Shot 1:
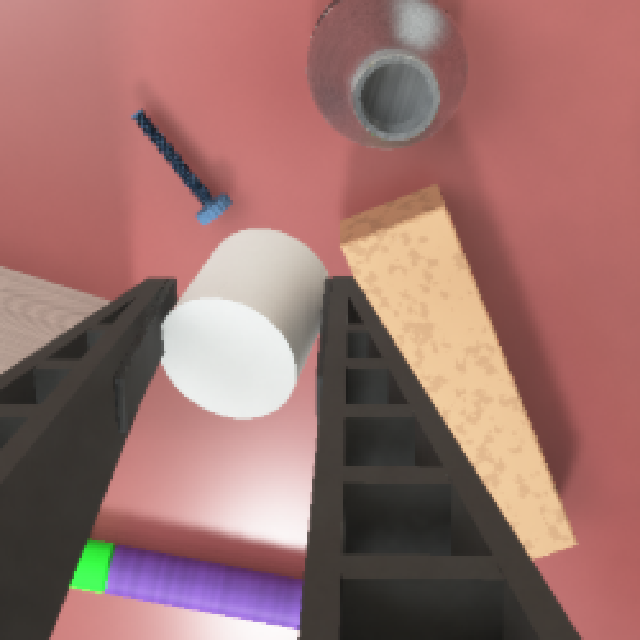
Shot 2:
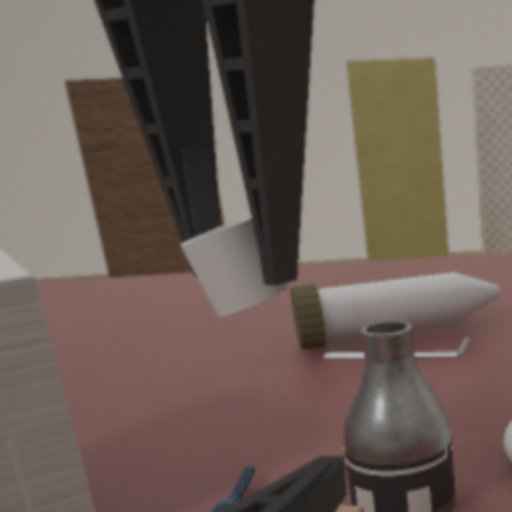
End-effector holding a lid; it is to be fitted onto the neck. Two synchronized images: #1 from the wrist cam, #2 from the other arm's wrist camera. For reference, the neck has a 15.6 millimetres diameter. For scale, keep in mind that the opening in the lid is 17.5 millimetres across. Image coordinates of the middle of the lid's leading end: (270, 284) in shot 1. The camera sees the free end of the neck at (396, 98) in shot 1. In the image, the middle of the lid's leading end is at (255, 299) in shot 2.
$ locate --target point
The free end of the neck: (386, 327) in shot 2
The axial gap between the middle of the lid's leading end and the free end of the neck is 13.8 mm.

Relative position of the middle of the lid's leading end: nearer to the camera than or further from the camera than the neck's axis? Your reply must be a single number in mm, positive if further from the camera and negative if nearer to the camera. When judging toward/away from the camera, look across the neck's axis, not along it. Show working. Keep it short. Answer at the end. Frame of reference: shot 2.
Leading end at (255, 299), neck at (386, 327)
Gap along the axis ≈ 13.8 mm
Pushed straight on, it lands at (262, 345)
Its miss has a component of 4.1 px nearer to the camera
Scale that way ≈ 0.95 px/mm
Offset = 4.1 / 0.95 = 4.3 mm
=> -4.3

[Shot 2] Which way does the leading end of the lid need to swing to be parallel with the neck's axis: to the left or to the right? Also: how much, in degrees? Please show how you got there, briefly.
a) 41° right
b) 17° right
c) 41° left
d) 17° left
Leading end at (255, 299)
20 mm back along its center line: (222, 234)
If it were straight, that would be at (243, 229)
The difference has a component of 22.9 px to the left
At about 3.8 px/mm, that's 22.9 / 3.8 = 6.0 mm
Its rear end leans asin(6.0 / 20) = 17° that way, so its leading end points to the right
=> d

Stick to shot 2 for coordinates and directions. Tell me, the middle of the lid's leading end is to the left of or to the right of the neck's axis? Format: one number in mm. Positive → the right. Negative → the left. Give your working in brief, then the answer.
Leading end at (255, 299), neck at (386, 327)
Gap along the axis ≈ 13.8 mm
Pushed straight on, it lands at (262, 345)
Its miss has a component of 125.1 px to the left
Scale that way ≈ 3.42 px/mm
Offset = 125.1 / 3.42 = 36.6 mm
=> -36.6
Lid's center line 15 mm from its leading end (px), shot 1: (240, 335)
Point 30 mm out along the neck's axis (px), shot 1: (407, 135)
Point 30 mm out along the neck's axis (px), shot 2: (376, 230)
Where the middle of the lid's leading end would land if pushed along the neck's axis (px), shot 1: (276, 256)

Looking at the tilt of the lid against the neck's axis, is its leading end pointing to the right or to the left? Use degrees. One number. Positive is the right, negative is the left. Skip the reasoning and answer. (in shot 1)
14

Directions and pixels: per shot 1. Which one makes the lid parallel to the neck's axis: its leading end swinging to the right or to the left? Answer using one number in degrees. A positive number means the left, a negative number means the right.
14

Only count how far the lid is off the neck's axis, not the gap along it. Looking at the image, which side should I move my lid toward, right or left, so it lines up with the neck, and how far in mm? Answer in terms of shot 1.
Right, 20.8 mm

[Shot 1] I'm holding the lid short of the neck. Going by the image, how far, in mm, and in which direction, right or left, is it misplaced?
20.8 mm, left
